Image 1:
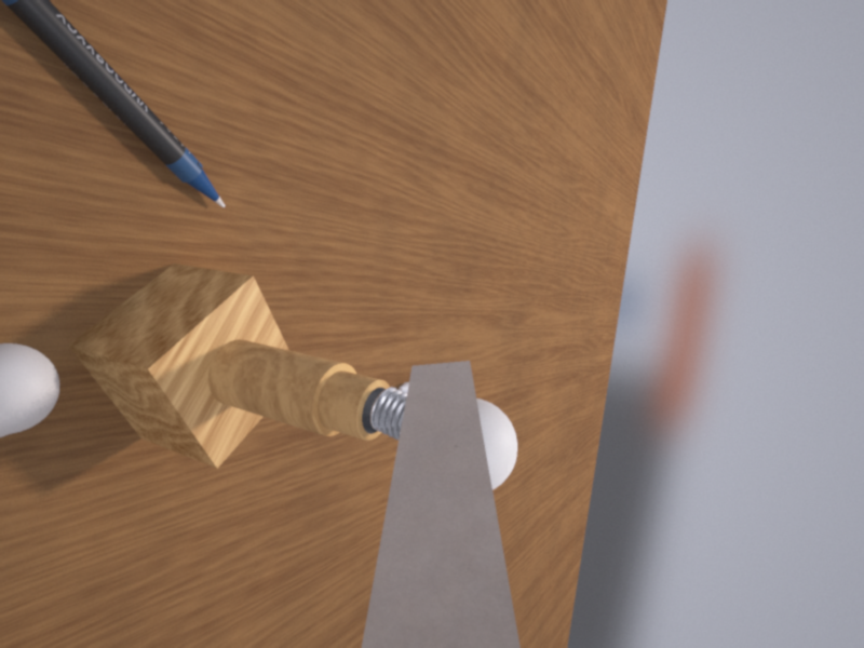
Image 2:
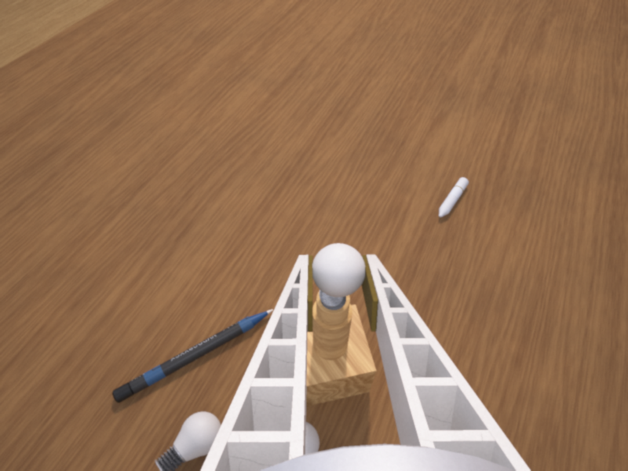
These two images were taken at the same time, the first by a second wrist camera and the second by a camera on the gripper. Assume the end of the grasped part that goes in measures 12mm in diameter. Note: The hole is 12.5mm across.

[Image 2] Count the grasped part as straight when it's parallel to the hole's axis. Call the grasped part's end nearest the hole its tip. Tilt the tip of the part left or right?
Right
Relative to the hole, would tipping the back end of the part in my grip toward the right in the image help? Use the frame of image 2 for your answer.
No
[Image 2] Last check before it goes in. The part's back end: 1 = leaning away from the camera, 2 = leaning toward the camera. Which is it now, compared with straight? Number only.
2
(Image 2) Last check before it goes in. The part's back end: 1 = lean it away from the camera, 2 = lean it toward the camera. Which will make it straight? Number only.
1
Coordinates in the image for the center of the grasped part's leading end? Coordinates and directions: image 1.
(383, 408)
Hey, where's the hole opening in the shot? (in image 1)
(376, 410)
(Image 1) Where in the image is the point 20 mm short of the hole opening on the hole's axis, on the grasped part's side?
(442, 428)
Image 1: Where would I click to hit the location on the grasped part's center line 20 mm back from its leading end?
(448, 436)
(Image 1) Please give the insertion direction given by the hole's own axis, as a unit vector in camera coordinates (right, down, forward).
[-0.86, -0.15, 0.48]
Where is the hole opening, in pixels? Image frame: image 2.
(333, 298)
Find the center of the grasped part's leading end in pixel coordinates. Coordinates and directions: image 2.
(331, 295)
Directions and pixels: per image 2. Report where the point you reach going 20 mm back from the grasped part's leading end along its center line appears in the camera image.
(336, 276)
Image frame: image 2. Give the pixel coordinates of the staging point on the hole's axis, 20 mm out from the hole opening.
(334, 276)
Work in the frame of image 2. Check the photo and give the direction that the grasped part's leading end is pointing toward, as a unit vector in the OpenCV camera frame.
[-0.09, 0.53, 0.84]
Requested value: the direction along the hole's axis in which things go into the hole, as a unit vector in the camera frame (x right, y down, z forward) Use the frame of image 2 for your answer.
[0.00, 0.61, 0.79]
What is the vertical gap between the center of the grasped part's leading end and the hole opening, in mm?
2.4
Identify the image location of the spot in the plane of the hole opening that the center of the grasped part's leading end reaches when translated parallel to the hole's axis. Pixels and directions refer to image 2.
(330, 297)
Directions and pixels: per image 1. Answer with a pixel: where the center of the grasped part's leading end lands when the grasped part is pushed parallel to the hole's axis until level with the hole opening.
(376, 406)
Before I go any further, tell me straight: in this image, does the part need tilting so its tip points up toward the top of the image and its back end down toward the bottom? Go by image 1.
No
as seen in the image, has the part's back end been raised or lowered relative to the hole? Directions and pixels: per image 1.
it's been lowered.
